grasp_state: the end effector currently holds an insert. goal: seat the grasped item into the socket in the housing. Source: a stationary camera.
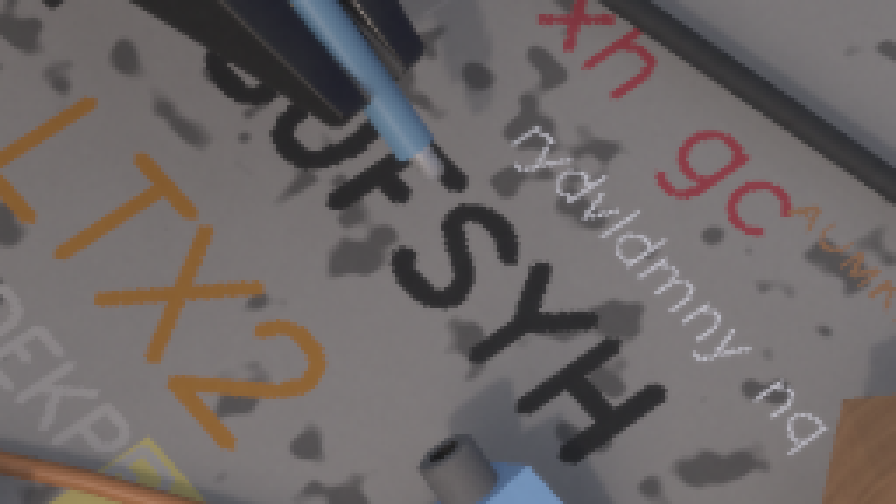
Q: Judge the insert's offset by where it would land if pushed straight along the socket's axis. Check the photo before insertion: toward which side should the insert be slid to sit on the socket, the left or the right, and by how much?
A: The left, 20.7 mm
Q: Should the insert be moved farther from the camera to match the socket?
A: No
